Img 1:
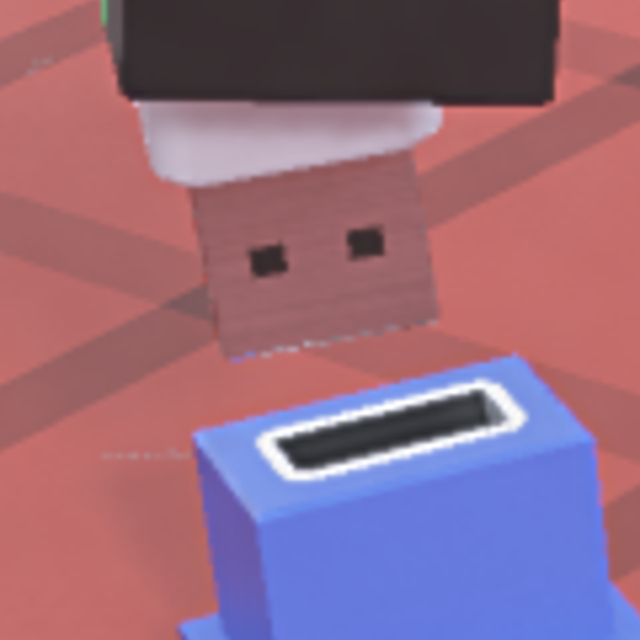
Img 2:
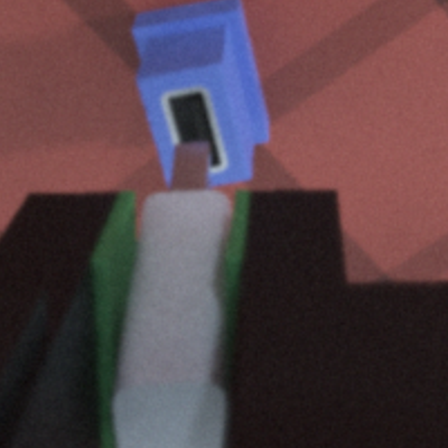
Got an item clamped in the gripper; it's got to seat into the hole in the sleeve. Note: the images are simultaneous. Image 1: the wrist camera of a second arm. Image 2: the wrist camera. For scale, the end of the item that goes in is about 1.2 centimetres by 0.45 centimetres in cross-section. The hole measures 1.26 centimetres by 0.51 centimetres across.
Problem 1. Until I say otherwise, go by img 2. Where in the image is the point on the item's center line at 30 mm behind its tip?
(179, 358)

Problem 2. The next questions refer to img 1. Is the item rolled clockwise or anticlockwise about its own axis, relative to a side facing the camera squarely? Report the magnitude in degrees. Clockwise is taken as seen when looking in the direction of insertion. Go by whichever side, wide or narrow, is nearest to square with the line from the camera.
anticlockwise, 3 degrees

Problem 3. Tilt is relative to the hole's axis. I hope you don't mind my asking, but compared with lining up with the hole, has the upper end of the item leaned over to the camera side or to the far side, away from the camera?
Camera side

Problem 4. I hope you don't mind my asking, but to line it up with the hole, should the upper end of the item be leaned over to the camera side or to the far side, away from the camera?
Far side

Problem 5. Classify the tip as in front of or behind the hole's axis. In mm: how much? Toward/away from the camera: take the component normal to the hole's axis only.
in front, 1 mm

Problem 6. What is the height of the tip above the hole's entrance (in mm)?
7 mm

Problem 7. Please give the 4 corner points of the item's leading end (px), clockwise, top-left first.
(214, 327), (430, 286), (442, 323), (223, 364)

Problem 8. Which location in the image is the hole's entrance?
(392, 431)

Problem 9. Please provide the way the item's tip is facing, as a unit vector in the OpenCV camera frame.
[0.05, 0.85, 0.52]

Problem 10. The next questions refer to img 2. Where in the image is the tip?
(194, 178)

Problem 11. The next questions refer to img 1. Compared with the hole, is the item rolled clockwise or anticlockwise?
clockwise

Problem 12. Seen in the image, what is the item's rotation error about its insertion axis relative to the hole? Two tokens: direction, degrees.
clockwise 11

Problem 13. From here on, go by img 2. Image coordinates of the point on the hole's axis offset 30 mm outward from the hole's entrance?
(170, 279)

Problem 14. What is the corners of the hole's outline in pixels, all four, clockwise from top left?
(166, 97), (202, 90), (222, 165), (187, 172)

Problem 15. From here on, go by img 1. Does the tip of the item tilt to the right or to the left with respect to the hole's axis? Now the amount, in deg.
right, 2 degrees

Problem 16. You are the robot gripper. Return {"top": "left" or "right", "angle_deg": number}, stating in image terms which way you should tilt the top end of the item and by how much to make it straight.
{"top": "right", "angle_deg": 2}

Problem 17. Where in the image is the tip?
(328, 325)

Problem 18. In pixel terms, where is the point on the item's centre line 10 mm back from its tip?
(299, 163)

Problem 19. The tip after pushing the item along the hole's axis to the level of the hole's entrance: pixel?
(344, 442)

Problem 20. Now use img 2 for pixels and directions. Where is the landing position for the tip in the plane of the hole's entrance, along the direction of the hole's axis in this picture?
(198, 148)

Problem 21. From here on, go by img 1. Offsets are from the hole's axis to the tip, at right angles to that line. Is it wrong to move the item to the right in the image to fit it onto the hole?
No

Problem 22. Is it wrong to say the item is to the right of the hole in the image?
Yes

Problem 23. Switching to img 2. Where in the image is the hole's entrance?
(195, 132)

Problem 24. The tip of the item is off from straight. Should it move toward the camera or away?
away

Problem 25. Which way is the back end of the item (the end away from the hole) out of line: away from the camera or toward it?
Away from the camera
